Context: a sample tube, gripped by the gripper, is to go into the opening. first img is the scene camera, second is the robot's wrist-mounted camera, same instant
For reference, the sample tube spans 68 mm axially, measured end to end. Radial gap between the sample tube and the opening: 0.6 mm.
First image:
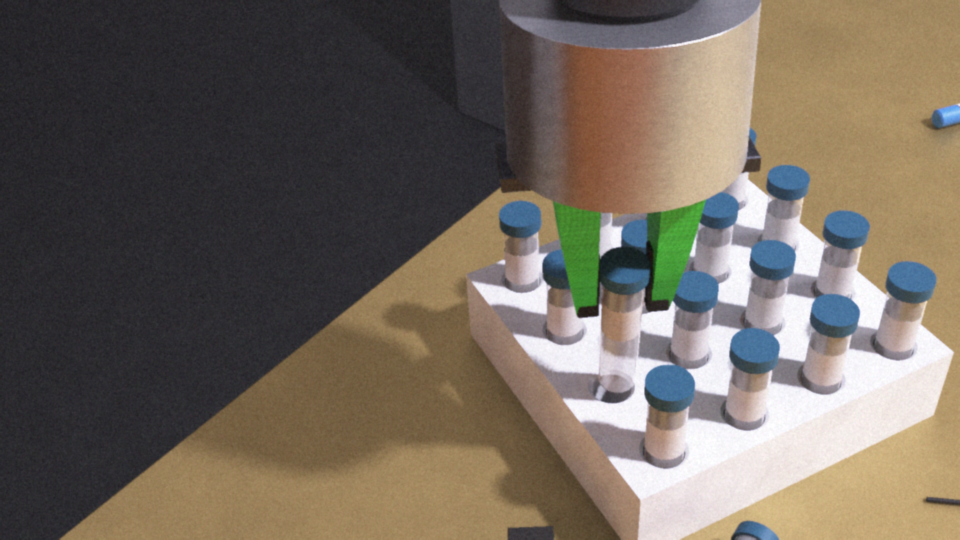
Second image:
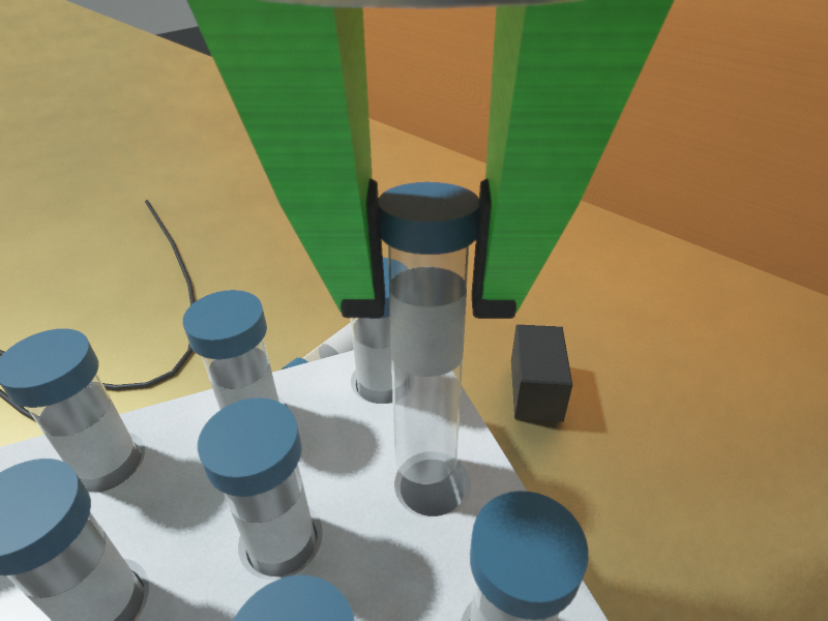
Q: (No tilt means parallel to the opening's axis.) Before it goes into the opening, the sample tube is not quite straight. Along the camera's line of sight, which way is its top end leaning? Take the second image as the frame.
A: Away from the camera
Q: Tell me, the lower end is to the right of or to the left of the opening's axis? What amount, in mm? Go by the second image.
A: left, 1.7 mm
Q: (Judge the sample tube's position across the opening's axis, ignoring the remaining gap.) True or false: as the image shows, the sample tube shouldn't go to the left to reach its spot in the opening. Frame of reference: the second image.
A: True
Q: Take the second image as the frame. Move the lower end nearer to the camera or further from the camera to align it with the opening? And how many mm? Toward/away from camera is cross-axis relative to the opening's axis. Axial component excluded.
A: nearer, 1.9 mm
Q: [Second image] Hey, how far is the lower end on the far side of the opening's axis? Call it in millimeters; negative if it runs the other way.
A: 1.9
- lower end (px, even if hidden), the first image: x=616, y=378
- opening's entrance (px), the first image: x=611, y=386
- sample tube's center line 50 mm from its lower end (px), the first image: x=622, y=297
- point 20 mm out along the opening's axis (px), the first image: x=612, y=351
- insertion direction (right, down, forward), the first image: [0.05, 0.75, 0.66]
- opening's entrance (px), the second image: x=432, y=483
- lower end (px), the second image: x=425, y=461
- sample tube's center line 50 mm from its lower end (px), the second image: x=427, y=285
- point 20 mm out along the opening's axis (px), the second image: x=433, y=432
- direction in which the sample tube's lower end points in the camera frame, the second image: [0.00, 0.84, 0.55]
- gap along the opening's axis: 6.3 mm
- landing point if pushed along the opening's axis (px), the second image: x=425, y=476
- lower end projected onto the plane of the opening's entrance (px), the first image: x=616, y=389
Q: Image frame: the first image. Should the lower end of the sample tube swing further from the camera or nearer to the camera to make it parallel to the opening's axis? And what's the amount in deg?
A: nearer, 6 deg
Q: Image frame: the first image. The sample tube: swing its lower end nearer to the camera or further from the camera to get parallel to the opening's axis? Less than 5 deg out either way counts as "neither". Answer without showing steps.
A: nearer
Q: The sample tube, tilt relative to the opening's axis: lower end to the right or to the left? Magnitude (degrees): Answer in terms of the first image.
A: left, 1 deg
